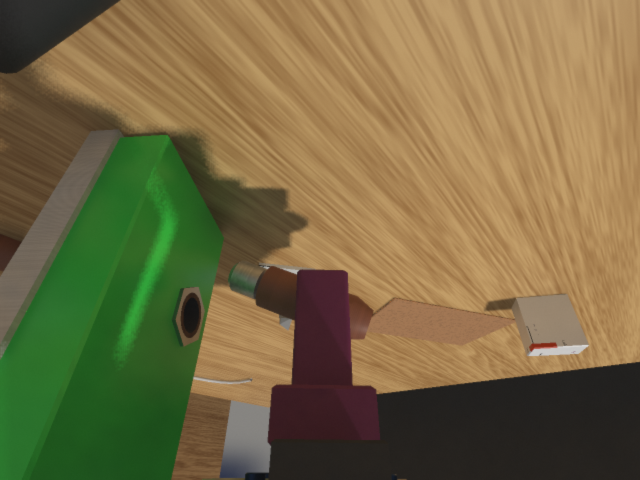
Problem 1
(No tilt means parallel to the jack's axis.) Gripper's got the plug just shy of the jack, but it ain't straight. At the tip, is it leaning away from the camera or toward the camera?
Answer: Away
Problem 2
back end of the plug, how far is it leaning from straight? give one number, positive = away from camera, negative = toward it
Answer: -5°
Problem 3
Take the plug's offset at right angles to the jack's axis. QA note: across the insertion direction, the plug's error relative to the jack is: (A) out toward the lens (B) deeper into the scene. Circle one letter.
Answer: B
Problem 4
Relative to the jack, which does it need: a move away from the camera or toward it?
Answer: toward
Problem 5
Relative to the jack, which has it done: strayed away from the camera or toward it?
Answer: away
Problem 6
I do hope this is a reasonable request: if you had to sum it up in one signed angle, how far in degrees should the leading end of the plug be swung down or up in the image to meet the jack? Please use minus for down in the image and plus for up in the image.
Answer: -21°
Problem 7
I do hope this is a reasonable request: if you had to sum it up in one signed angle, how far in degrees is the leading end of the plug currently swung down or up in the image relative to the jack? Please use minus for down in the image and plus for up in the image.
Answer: +21°
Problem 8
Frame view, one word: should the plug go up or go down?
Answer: down
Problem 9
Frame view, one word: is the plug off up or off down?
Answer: up
